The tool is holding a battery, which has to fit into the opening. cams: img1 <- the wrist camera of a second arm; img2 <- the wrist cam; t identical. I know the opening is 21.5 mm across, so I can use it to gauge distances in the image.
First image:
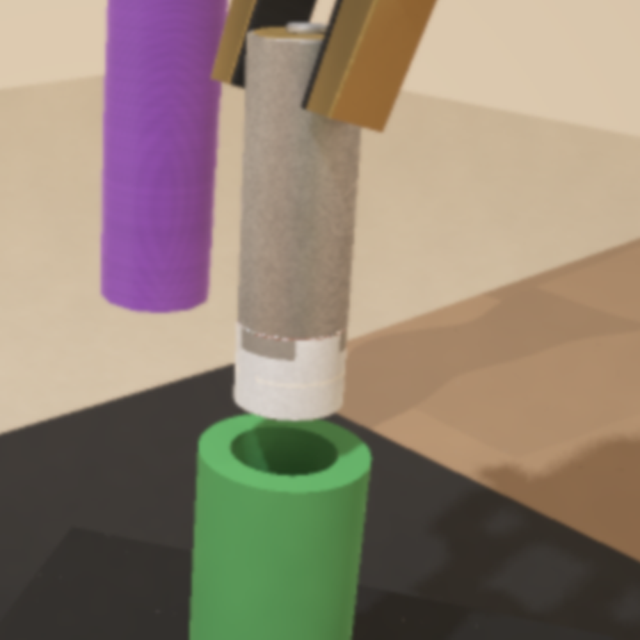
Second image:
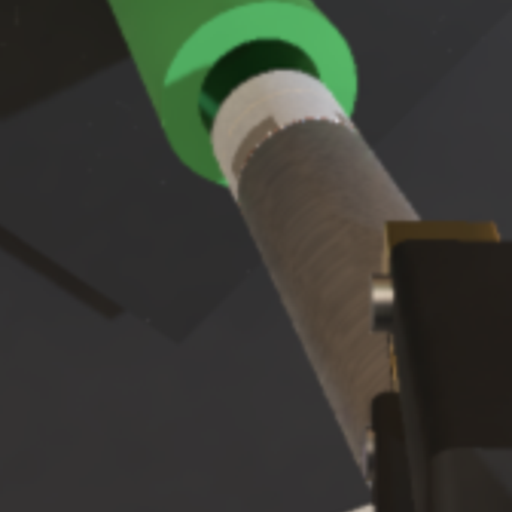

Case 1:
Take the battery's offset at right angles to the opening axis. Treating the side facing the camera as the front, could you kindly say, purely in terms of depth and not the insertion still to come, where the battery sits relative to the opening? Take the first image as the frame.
Behind it
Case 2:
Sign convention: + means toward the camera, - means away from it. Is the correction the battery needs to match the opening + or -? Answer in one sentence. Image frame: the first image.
The correction is +.
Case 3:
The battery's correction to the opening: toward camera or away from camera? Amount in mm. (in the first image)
Toward camera, 1 mm.
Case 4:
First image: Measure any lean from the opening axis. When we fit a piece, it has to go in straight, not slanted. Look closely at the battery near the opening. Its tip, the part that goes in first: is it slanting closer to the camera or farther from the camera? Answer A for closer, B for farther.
A
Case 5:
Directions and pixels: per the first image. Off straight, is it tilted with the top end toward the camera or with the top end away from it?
Top away
